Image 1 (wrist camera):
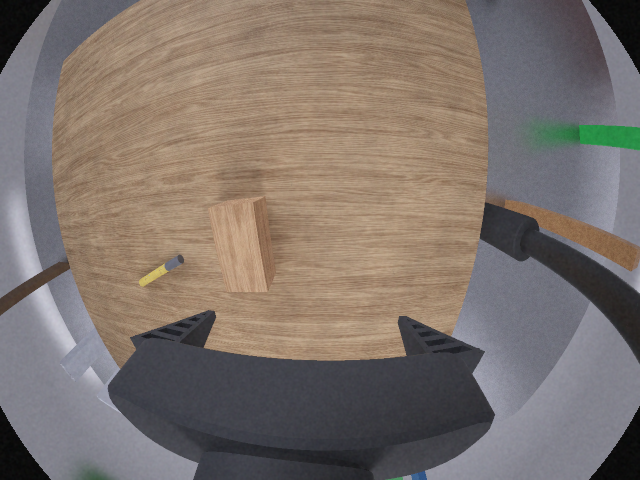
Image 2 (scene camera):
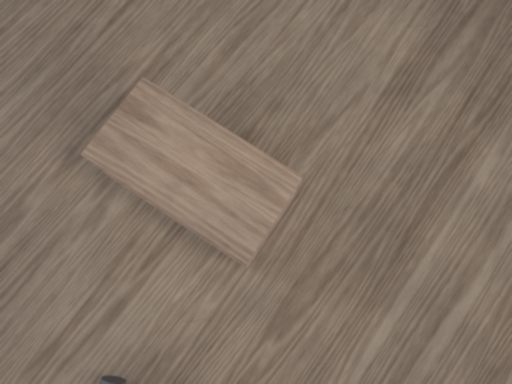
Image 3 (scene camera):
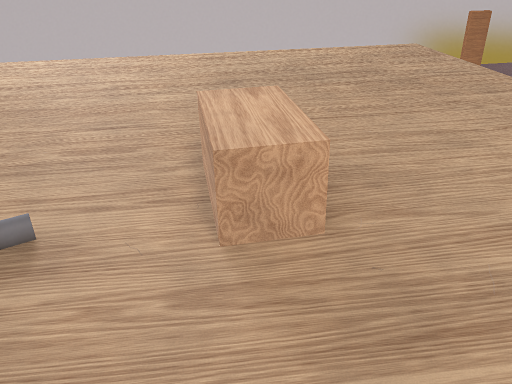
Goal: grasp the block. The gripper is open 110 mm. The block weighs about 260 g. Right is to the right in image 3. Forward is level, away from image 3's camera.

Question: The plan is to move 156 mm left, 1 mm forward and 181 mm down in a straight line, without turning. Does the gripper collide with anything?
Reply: Yes.
